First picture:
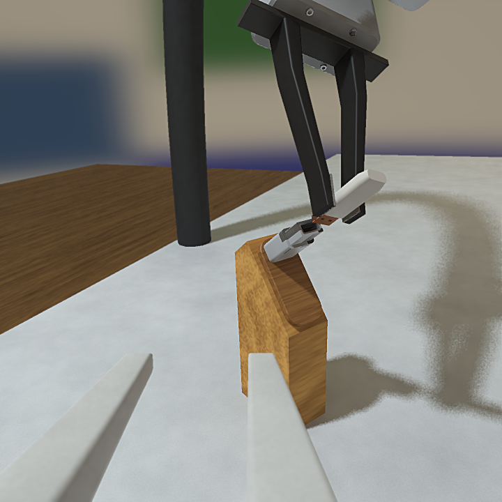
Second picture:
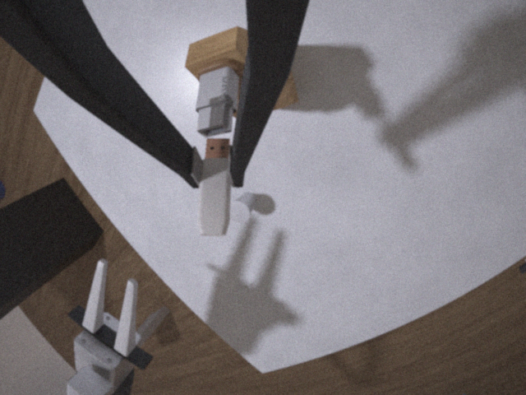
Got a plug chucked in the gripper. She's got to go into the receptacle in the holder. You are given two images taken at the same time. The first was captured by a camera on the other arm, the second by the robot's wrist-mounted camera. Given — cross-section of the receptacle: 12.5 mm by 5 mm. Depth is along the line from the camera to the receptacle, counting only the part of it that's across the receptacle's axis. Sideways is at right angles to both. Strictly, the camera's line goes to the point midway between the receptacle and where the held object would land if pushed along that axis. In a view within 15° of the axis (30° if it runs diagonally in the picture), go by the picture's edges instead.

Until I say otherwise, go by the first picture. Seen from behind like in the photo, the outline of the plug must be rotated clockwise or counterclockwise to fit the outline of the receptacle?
counterclockwise
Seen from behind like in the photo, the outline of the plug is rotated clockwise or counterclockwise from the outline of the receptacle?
clockwise
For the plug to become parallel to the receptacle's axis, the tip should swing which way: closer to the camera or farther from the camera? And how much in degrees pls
1° farther
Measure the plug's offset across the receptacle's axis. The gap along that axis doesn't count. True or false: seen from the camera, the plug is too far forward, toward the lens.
False
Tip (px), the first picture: [320, 220]
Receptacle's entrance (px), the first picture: [310, 226]
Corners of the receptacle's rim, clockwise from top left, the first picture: [300, 225], [316, 221], [319, 228], [303, 232]
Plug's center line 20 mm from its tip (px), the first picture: [341, 204]
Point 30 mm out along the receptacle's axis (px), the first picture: [341, 203]
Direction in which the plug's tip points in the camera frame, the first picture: [-0.44, 0.39, 0.81]
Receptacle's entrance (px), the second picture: [214, 131]
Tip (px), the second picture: [218, 140]
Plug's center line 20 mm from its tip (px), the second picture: [216, 176]
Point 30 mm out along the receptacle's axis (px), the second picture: [210, 184]
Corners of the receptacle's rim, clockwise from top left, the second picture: [201, 131], [222, 126], [226, 130], [206, 135]
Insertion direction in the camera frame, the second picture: [0.01, -0.96, 0.28]
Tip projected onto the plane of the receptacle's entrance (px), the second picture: [219, 129]
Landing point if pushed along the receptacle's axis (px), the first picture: [314, 225]
